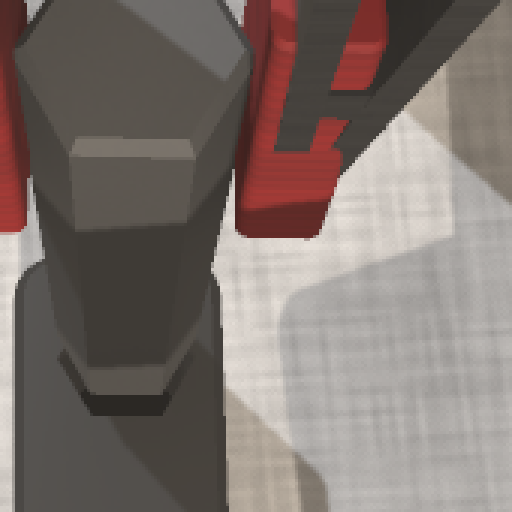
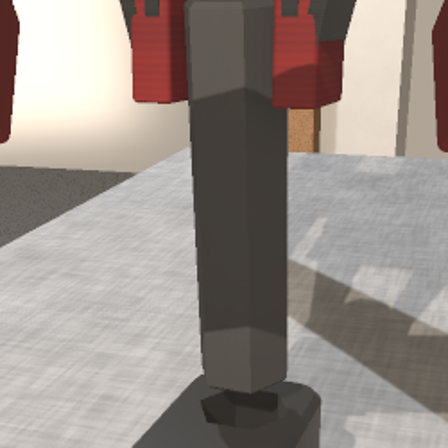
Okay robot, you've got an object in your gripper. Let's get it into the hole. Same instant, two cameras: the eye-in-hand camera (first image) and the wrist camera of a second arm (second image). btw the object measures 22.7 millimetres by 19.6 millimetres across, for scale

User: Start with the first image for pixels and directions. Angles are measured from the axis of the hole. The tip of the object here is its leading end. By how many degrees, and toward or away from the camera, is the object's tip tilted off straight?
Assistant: 3 degrees, away from the camera.
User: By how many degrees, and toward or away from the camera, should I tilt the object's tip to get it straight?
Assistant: 3 degrees, toward the camera.
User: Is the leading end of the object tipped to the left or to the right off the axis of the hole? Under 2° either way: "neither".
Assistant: neither
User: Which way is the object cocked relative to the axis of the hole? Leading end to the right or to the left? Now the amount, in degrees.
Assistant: 0°
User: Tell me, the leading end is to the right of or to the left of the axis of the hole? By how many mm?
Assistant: 0.0 mm
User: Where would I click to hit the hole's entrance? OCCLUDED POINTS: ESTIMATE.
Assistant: (126, 358)
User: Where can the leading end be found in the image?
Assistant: (126, 338)
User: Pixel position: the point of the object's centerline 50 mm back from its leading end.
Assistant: (130, 213)
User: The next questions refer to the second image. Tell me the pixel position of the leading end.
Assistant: (243, 374)
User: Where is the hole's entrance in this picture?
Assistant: (243, 407)
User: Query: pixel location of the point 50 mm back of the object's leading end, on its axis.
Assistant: (238, 176)
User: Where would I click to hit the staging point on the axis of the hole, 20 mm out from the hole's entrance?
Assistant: (243, 334)
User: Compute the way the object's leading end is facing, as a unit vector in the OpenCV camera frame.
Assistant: [0.04, 0.89, 0.46]
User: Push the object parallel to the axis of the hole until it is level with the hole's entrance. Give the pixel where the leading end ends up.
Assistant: (243, 407)
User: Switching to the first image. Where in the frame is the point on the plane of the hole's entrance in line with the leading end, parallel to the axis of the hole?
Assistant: (126, 357)
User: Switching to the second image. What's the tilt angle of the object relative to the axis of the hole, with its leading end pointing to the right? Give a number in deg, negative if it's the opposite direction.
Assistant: 1
